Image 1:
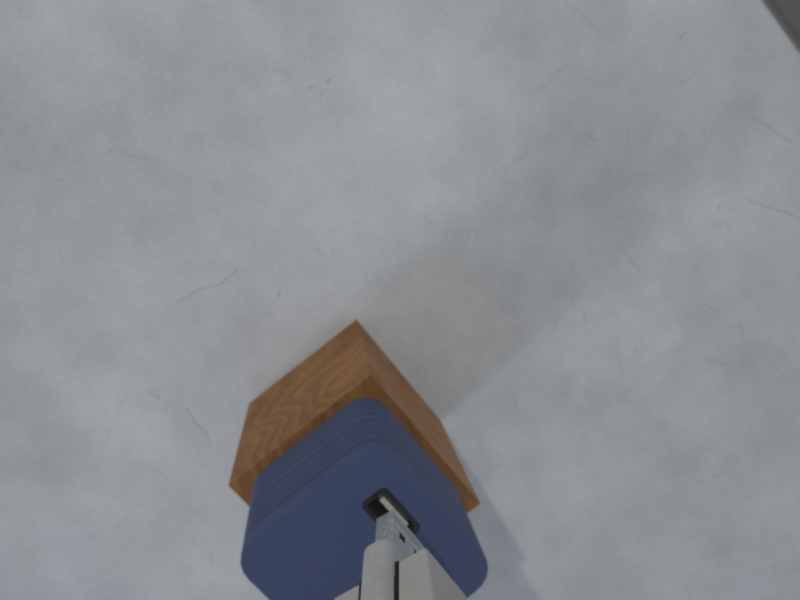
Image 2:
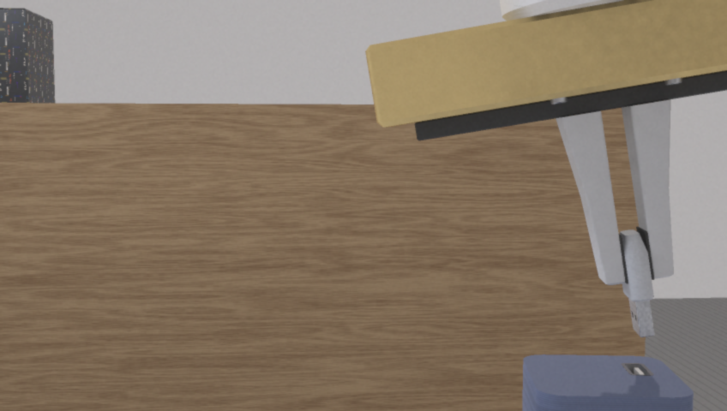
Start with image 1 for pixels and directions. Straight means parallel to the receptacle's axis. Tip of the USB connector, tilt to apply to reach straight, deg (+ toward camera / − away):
-4°
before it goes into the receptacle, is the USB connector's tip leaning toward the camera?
yes
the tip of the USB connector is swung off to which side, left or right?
right
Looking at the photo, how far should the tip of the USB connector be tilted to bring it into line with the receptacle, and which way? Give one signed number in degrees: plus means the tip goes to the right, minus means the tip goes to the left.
-9°
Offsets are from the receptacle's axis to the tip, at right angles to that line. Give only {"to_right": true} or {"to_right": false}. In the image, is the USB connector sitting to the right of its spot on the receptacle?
{"to_right": true}
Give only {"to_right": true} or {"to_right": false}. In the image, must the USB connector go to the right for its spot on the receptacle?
{"to_right": false}
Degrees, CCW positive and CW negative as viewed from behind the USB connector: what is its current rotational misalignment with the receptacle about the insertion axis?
-2°
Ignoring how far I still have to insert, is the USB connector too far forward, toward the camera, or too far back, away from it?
It's too far forward.
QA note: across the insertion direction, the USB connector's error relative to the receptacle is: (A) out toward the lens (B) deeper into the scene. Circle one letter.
A
